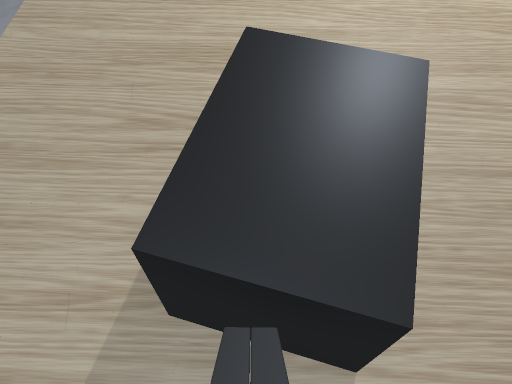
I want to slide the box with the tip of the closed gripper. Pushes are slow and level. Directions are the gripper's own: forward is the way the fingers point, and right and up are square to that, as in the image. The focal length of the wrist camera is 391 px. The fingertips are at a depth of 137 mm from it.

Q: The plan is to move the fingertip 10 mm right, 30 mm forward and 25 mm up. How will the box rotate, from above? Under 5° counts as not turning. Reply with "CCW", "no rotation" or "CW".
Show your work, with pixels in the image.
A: The push goes from [250, 339] to [277, 239].
In the image, it goes mostly up.
The center of mass is at [297, 189]. Projected to the push's height, it's at [305, 147].
The push's line passes through the center of mass.
Pushing up, through the center of mass, slides it with almost no turn.
Answer: no rotation
